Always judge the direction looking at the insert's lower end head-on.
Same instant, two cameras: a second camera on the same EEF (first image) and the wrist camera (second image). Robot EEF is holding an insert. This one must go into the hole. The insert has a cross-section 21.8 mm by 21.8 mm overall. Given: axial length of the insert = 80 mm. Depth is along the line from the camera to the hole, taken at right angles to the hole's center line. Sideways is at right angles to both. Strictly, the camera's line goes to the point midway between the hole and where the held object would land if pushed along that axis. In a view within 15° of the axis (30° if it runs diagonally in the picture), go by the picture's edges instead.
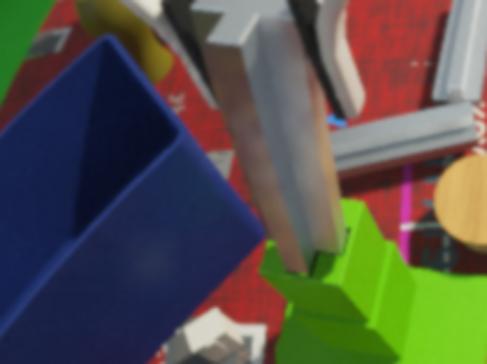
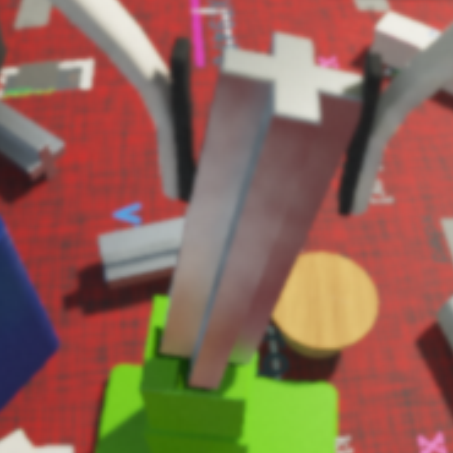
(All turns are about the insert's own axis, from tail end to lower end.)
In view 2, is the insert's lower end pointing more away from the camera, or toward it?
away

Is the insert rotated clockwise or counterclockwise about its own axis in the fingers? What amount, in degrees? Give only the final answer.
clockwise, 3 degrees

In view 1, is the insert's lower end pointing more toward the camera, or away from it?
away
